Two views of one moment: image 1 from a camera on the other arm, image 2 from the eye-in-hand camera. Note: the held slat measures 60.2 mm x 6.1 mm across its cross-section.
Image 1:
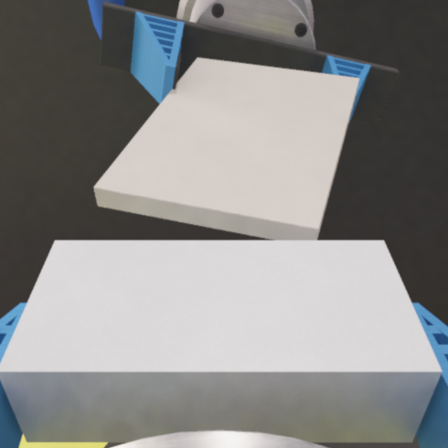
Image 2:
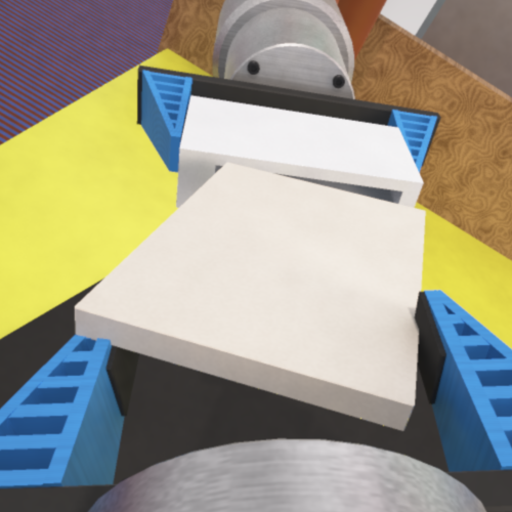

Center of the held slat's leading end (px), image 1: (201, 217)
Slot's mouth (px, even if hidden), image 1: (207, 265)
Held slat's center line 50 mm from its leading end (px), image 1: (249, 125)
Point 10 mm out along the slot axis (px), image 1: (208, 243)
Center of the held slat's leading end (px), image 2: (322, 195)
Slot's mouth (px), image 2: (309, 187)
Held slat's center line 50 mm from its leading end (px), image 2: (284, 269)
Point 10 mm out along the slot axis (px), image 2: (311, 204)
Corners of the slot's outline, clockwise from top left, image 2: (215, 165), (403, 191), (396, 209), (213, 184)
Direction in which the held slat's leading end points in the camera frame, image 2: [0.25, -0.51, 0.82]
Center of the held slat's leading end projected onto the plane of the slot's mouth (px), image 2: (318, 173)
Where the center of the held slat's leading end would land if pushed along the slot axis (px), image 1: (199, 246)
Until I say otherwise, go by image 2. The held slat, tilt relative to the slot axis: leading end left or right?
Right
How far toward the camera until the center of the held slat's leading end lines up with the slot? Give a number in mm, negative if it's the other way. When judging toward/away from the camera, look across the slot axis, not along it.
-4.6
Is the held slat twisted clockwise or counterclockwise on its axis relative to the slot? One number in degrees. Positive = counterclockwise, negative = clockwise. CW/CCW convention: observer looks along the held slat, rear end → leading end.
1.2
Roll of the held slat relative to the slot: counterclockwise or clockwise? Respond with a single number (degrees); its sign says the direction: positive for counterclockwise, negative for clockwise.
1.2
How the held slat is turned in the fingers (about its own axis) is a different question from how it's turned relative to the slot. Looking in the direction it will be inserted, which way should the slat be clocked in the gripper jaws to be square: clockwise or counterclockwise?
Counterclockwise
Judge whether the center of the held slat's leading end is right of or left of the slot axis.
Right
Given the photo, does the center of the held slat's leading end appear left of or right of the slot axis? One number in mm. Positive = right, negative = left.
3.6
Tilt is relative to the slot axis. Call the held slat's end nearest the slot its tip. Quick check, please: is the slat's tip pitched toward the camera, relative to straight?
No
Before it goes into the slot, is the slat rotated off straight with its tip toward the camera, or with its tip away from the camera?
It's rotated with its tip away from the camera.
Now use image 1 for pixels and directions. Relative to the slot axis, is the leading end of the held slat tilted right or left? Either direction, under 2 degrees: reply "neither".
Left
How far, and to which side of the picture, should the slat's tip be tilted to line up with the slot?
16.3° to the right
